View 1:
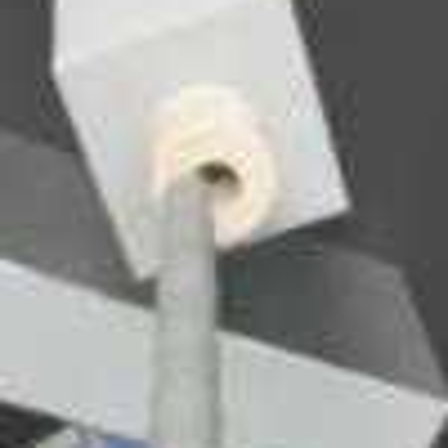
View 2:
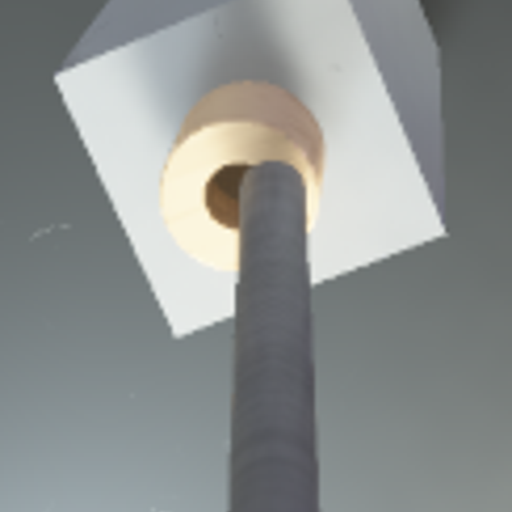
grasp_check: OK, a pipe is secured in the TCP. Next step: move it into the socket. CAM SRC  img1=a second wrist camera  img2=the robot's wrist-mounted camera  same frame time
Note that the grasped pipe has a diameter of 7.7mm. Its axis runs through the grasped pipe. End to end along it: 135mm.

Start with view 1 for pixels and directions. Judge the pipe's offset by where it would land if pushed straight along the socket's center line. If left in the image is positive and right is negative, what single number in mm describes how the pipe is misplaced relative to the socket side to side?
+4.4 mm
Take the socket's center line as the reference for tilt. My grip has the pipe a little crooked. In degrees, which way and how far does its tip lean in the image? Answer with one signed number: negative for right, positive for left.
-3°
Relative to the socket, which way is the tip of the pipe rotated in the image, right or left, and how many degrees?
Right, 3 degrees
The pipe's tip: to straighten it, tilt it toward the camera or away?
Toward, by 5°.
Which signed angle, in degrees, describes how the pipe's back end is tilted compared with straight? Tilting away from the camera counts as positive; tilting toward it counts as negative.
-5°
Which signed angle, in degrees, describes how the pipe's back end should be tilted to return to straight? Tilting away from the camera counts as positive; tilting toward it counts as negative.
+5°
